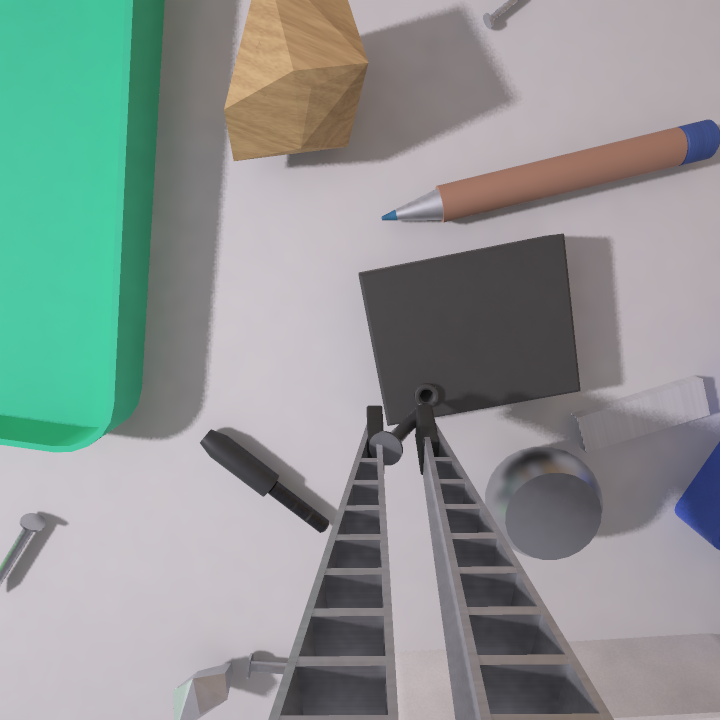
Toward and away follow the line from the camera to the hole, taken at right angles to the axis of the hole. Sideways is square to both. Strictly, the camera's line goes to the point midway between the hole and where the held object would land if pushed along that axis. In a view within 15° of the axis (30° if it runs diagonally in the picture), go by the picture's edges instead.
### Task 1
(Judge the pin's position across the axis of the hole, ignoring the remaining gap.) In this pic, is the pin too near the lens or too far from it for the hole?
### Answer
Too far
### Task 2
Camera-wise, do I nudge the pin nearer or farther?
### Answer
nearer
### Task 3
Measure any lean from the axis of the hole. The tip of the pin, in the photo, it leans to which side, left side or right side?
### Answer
right
